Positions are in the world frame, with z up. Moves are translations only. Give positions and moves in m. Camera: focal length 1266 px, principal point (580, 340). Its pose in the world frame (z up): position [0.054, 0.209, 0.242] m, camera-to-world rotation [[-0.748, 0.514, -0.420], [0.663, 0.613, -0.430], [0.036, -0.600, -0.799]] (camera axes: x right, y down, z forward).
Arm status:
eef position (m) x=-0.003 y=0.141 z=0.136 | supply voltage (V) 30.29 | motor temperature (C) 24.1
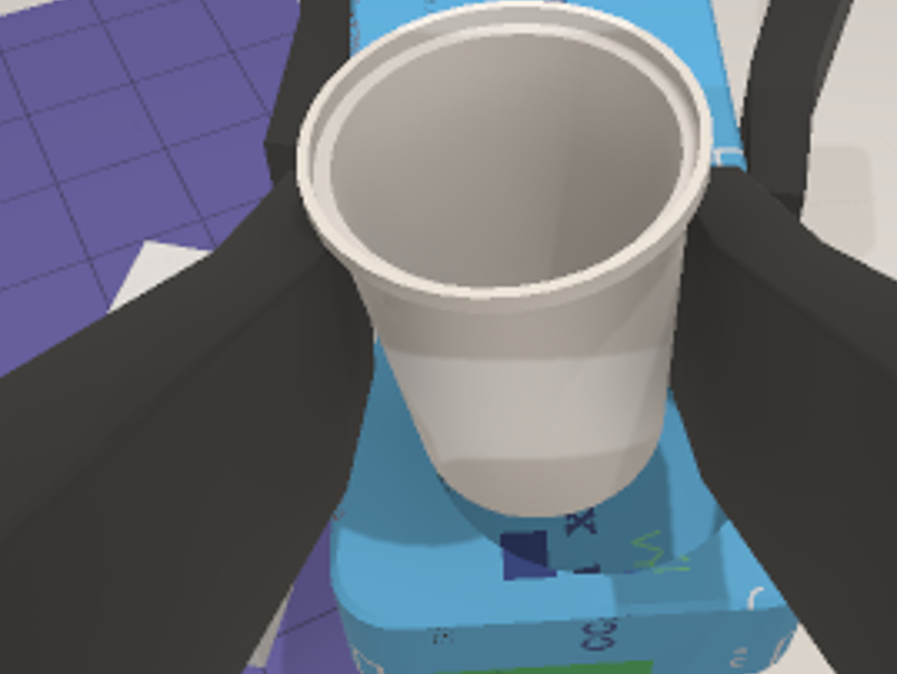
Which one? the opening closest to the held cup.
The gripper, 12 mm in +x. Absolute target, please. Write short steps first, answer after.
Now at x=-0.003 y=0.141 z=0.136
Move by x=0.012 y=0.000 z=0.000
x: -0.003 + 0.012 = 0.009
y: 0.141 + 0.000 = 0.141
z: 0.136 + 0.000 = 0.136
Answer: x=0.009 y=0.141 z=0.136
